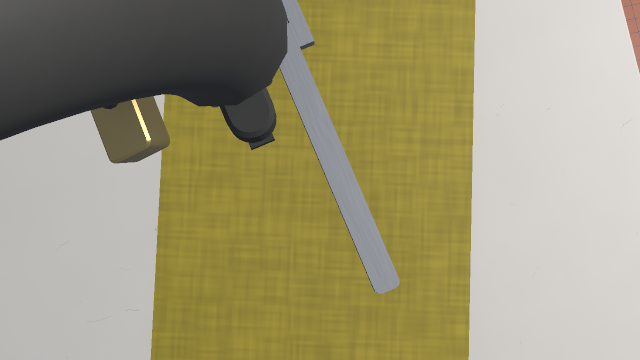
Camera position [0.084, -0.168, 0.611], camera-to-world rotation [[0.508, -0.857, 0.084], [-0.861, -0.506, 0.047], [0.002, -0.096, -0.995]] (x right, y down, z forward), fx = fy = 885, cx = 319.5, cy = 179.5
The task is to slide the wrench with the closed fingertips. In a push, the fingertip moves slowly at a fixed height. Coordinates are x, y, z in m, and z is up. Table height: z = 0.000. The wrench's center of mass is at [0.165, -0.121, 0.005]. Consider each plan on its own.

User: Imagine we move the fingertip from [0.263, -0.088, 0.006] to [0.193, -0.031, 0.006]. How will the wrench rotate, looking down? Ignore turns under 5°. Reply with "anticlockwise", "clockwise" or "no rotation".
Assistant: anticlockwise

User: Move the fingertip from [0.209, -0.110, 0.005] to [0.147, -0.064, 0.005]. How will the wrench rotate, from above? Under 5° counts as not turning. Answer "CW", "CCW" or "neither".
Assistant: CCW

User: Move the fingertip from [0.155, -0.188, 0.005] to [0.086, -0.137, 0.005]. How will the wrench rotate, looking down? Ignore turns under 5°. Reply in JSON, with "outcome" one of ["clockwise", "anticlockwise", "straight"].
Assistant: {"outcome": "clockwise"}
